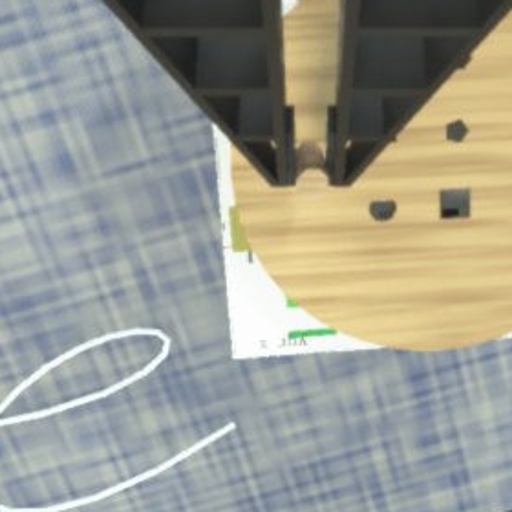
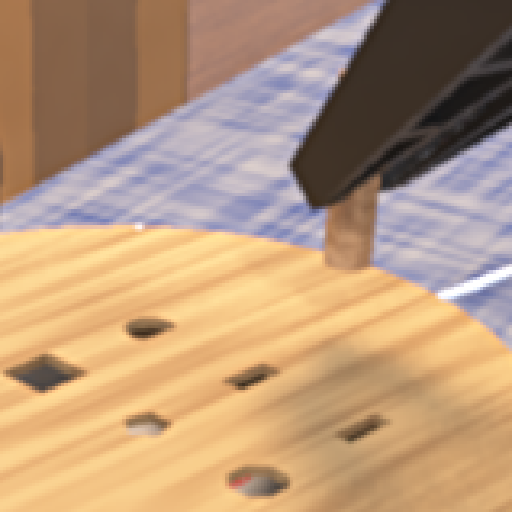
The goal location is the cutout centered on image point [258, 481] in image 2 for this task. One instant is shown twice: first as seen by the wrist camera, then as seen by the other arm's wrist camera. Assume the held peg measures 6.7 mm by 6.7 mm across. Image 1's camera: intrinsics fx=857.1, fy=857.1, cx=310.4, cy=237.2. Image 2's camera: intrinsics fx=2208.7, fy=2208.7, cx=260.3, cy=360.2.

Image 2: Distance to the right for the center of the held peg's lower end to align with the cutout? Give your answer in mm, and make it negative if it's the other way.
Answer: -10.1
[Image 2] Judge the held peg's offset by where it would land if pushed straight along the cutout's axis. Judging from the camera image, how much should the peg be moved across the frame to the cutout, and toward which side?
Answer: 10.1 mm toward the left
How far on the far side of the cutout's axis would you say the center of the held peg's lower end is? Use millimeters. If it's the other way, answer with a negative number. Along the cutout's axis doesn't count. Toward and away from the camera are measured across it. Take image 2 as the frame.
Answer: 43.2
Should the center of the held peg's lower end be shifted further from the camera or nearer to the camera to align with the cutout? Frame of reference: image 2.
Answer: Nearer
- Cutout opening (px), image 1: (457, 54)
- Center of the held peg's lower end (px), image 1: (308, 154)
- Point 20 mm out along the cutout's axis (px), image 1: (477, 66)
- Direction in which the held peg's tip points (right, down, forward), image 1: [-0.04, -0.33, 0.94]
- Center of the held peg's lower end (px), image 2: (347, 261)
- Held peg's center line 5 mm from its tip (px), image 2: (350, 228)
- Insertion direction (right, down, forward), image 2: [-0.04, 0.89, 0.46]
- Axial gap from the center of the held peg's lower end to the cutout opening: 10.6 mm
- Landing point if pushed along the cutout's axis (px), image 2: (342, 330)
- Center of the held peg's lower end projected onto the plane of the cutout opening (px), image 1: (305, 144)
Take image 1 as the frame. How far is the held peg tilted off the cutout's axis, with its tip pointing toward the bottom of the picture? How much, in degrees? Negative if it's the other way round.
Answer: 1
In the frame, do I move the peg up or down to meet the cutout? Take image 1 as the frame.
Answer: up
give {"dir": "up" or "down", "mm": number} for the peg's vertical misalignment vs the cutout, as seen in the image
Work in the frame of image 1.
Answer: {"dir": "down", "mm": 22.5}
